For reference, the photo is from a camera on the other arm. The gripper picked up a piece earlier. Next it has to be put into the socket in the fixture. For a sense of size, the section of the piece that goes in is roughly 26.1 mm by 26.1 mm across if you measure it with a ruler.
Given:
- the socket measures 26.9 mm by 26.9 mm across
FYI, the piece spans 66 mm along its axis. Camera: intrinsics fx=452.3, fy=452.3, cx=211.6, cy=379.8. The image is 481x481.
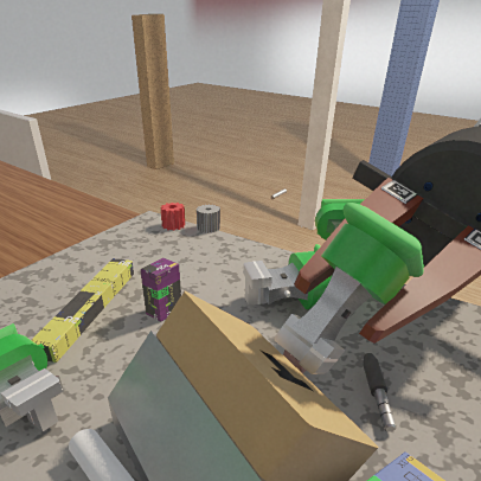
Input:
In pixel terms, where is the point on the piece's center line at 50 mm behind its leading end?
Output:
[369, 264]
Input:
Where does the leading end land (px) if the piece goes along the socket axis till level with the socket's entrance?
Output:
[286, 371]
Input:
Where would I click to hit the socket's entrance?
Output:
[281, 368]
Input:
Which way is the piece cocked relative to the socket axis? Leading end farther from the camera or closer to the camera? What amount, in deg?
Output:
farther, 1°
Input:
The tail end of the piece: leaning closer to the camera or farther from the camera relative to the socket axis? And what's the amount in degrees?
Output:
closer, 1°
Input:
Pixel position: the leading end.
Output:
[297, 357]
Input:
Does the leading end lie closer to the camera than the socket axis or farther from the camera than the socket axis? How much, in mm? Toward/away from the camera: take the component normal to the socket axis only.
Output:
Can't tell exactly from this view: somewhere between 9 mm closer and 4 mm farther. I'd look again from closer, or from another side.
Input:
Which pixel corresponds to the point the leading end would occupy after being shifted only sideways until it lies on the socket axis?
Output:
[292, 353]
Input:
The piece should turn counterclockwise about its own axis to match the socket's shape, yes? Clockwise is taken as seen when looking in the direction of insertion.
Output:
no
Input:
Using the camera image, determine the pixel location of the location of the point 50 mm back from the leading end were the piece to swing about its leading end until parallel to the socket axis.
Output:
[369, 264]
